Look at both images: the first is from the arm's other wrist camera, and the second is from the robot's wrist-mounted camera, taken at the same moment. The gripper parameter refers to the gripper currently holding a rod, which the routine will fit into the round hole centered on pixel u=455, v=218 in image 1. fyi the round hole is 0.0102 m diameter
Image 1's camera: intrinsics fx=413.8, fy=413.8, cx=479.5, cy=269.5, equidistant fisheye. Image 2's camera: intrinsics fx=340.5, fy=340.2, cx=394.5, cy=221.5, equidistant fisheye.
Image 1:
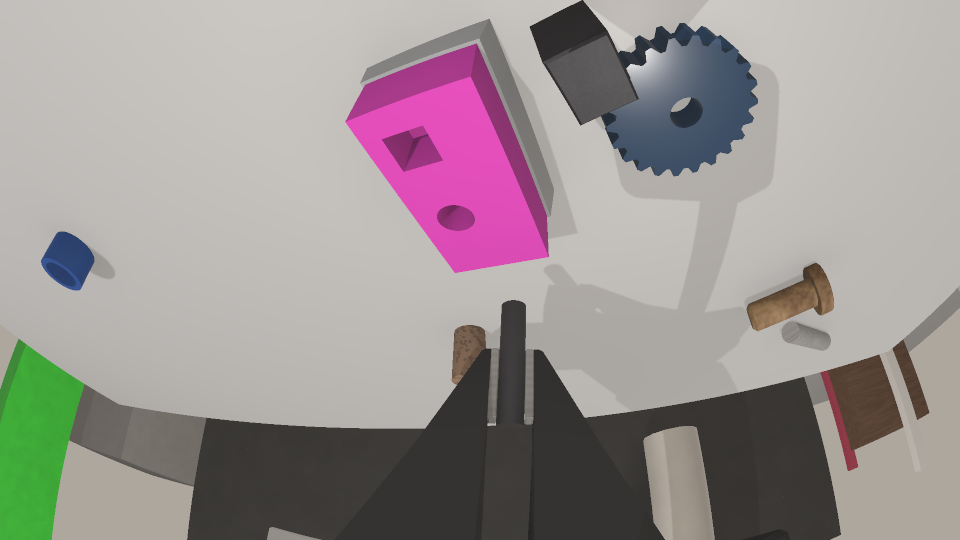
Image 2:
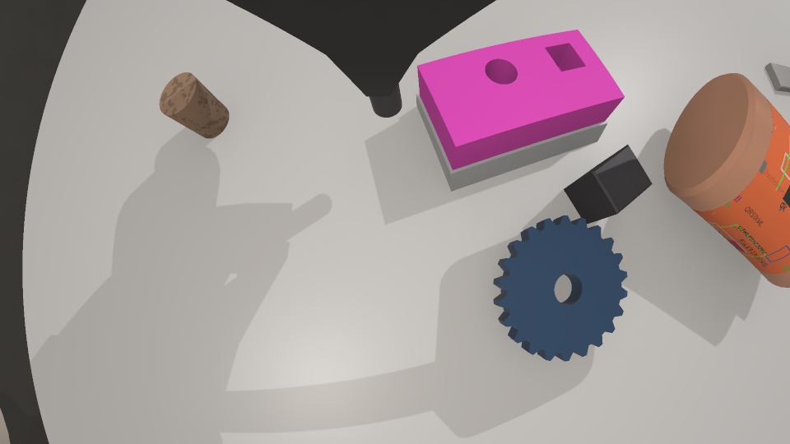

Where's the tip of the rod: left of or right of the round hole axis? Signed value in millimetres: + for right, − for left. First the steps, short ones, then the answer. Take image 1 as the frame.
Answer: Tip at [513, 306], round hole at [455, 218]
Gap along the axis ≈ 6.8 mm
Pushed straight in, it lands at [514, 288]
Its miss has a component of 62.5 px right
Scale that way ≈ 3.38 px/mm
Offset = 62.5 / 3.38 = 18.5 mm
So: 18.5
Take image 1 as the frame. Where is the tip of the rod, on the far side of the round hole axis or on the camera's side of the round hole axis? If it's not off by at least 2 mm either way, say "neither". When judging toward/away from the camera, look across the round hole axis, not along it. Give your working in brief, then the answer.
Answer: Image 1: tip at [513, 306], round hole at [455, 218]
Image 2: tip at [387, 105], round hole at [501, 71]
Let g be the gap along the axis, d the offset away from image 1's camera, and s the offset to the right in image 1
s ≈ 18.5 mm
In image 1 it looks 25.1 mm out along the axis: 0.75 g + 0.66 d - 0.07 s = 25.1
In image 2 it looks -26.4 mm across the axis (right is positive): -0.96 d + 0.26 s = -26.4
Solving: g = 6.6 mm, d = 32.5 mm
So: far side
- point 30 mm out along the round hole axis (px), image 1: [442, 318]
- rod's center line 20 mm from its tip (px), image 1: [512, 364]
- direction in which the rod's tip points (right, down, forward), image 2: [0.11, 0.23, 0.97]
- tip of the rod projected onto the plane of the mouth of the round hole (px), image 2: [390, 118]
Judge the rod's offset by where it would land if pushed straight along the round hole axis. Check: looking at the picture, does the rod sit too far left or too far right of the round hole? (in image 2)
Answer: Too far left
